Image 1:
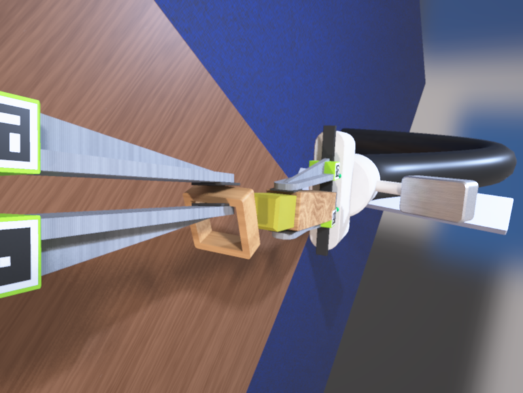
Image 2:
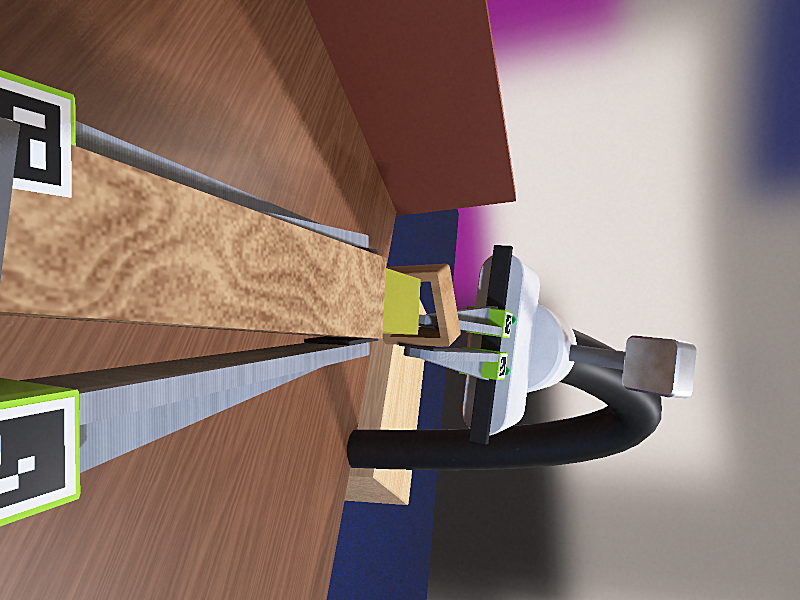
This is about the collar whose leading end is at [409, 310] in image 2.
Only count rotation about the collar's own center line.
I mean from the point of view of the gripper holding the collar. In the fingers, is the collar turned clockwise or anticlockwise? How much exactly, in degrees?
7° clockwise

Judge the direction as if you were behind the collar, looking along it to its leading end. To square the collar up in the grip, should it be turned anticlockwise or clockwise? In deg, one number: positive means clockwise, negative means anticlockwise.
-7

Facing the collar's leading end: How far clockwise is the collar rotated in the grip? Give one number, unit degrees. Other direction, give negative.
-7
